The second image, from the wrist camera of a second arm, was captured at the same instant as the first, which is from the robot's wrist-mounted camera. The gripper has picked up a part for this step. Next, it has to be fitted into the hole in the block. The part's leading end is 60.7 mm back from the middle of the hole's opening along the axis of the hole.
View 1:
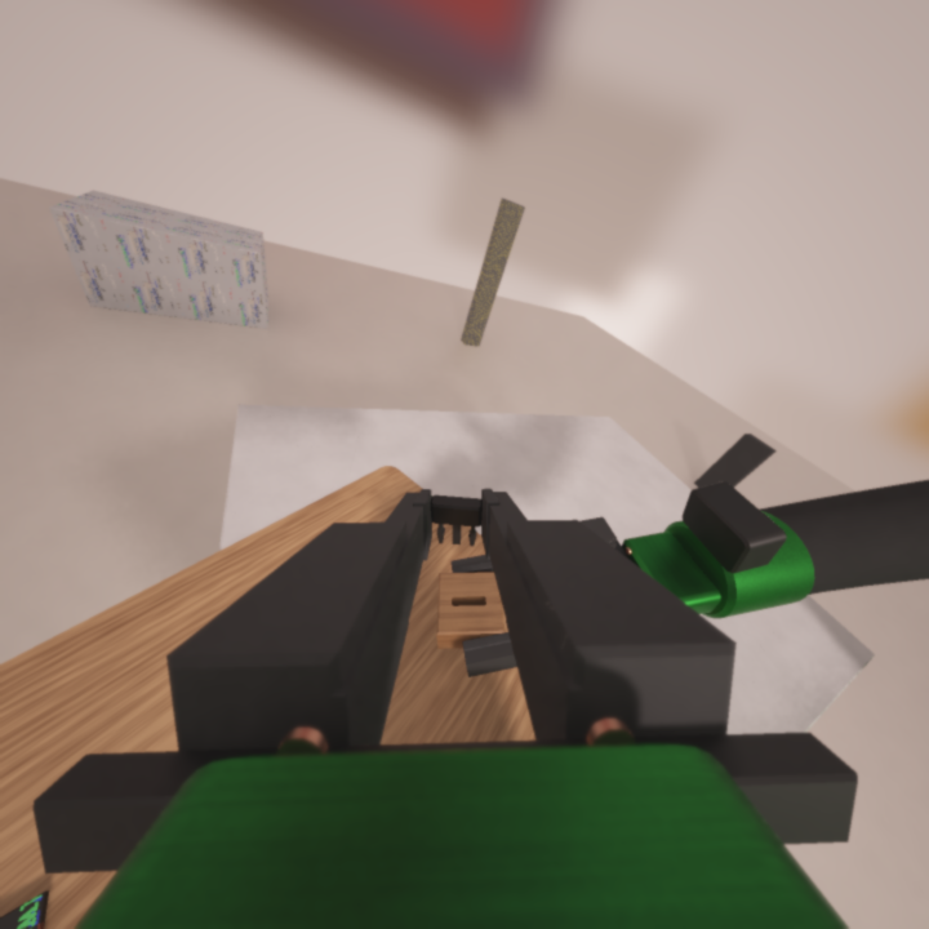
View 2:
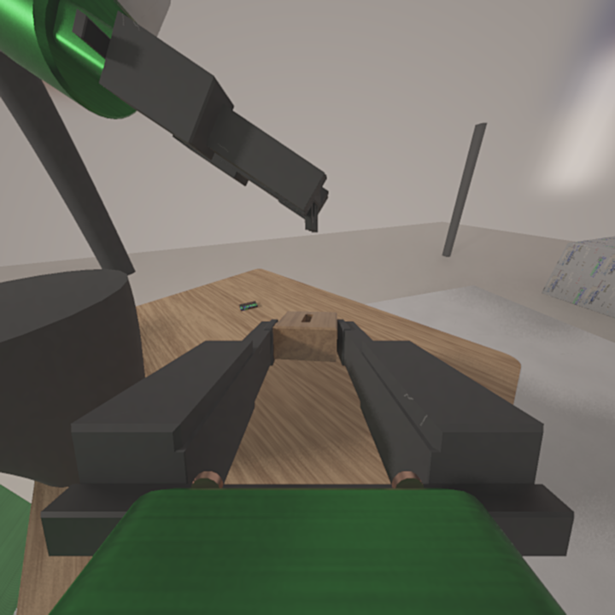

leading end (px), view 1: [456, 541]
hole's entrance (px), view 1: [468, 601]
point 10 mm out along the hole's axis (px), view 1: [469, 593]
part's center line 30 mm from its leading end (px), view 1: [456, 503]
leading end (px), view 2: [311, 231]
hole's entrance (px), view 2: [307, 318]
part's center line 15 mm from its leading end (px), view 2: [311, 207]
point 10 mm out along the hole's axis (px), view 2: [307, 304]
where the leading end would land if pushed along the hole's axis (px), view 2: [312, 315]
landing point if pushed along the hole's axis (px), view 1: [457, 597]
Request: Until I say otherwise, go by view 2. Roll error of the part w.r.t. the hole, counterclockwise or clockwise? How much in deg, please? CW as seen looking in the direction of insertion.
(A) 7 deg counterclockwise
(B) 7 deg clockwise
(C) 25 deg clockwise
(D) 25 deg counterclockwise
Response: B
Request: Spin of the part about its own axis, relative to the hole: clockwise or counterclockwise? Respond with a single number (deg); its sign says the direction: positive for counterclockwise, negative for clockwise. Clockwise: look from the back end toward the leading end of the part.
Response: -7
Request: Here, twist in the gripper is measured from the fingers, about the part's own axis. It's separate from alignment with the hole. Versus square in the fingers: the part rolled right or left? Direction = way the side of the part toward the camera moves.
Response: left
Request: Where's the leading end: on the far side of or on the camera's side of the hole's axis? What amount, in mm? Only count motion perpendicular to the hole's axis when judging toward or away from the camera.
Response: far side, 7.1 mm
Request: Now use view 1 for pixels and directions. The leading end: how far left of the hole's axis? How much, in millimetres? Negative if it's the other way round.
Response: 7.6
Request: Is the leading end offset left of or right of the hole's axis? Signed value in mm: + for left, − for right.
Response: 7.6
